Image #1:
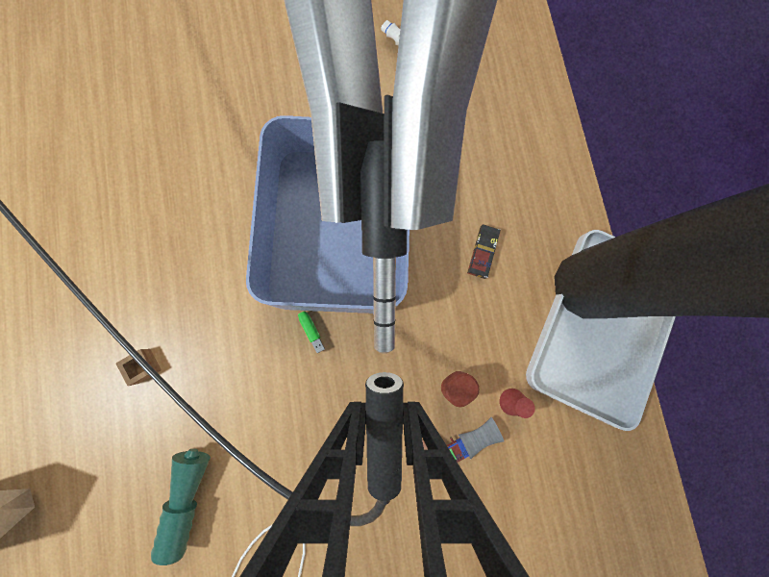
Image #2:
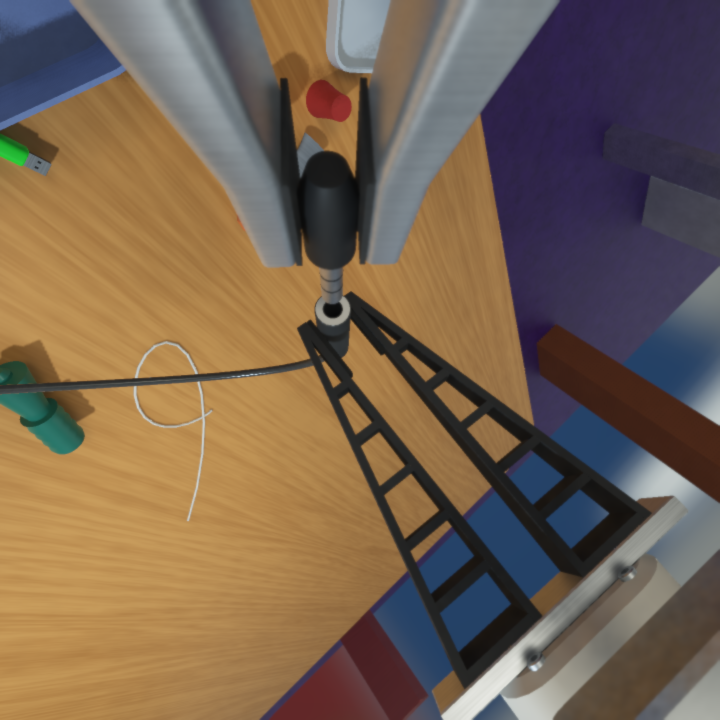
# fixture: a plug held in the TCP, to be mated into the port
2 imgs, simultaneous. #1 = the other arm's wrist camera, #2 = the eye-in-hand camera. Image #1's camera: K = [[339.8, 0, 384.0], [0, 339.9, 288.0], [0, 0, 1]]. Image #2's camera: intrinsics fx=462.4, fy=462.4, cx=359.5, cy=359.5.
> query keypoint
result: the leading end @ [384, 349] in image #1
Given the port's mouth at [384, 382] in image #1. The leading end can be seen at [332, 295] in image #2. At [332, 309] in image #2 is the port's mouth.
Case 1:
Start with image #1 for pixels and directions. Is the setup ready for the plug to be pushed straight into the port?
Yes. It's lined up and straight, so slide it straight in.
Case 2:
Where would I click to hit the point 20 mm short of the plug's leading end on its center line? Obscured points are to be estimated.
[384, 287]
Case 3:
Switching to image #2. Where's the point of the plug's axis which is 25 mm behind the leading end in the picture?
[330, 256]
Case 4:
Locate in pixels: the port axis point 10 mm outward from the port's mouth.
[332, 297]
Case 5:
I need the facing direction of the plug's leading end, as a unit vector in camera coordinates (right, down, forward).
[-0.04, 0.26, 0.97]
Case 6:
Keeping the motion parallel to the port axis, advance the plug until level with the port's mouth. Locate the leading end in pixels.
[332, 309]
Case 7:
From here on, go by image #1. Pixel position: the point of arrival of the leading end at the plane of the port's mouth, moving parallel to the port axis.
[384, 382]
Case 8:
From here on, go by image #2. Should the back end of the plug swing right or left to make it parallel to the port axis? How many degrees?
0°
